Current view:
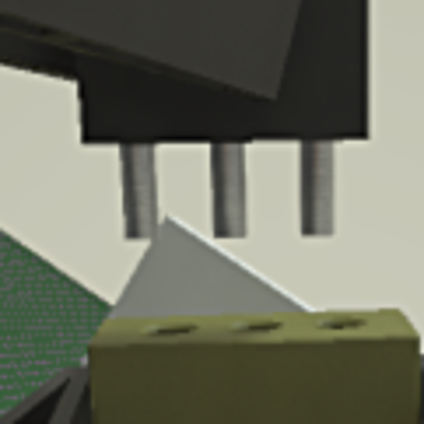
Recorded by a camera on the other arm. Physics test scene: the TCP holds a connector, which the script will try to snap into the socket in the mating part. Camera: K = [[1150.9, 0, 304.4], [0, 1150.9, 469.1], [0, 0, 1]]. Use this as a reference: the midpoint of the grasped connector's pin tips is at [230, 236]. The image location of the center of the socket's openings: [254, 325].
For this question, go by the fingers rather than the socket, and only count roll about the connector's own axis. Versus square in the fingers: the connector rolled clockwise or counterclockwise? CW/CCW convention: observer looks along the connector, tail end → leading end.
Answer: clockwise

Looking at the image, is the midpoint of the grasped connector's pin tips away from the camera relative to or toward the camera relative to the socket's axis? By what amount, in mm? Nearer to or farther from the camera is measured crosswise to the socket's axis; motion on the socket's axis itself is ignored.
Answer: Can't tell exactly from this view: probably between 10 mm toward and 1 mm away. A closer look or another angle would help.

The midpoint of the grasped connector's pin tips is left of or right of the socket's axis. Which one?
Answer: left

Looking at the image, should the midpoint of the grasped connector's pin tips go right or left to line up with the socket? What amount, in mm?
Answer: right, 3 mm

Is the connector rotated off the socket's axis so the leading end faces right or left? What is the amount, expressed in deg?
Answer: 0 deg
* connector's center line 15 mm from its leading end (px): [226, 122]
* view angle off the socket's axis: 79 deg
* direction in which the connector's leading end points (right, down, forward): [0.02, 0.95, 0.31]
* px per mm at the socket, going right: 7.1
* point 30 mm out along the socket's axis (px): [245, 103]
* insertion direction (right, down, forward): [0.02, 0.95, 0.31]
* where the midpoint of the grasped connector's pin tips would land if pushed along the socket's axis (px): [234, 328]
